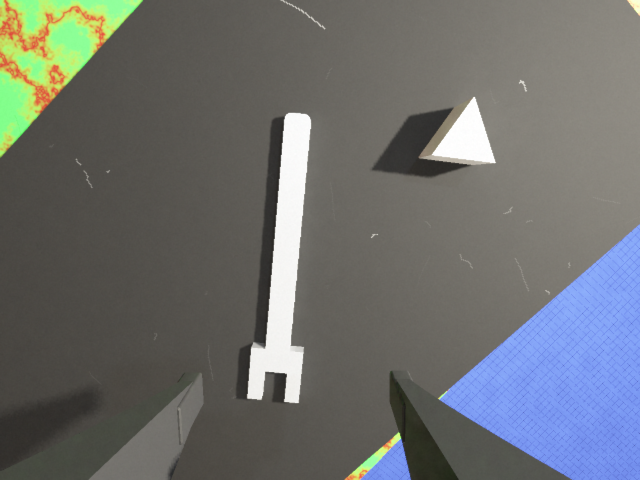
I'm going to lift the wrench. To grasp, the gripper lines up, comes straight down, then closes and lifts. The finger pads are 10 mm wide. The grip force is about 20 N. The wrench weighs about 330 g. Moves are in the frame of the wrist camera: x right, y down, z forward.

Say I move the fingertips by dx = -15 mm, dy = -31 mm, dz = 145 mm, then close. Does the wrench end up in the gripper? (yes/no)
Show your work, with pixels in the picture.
Open fingertips: (238, 273) and (334, 272)
Their height above the table: 7 mm
Way in: clear.
The fingers overlap it by 3 mm from their tips.
Width at the pads: 17 mm
Once gripped, the pads press on it about 5° from head-on.
Weight: about 330 g
Center of mass: (284, 276), 3 mm horizontally from the middle of where it's gripped
The pads can hold that.
Answer: yes
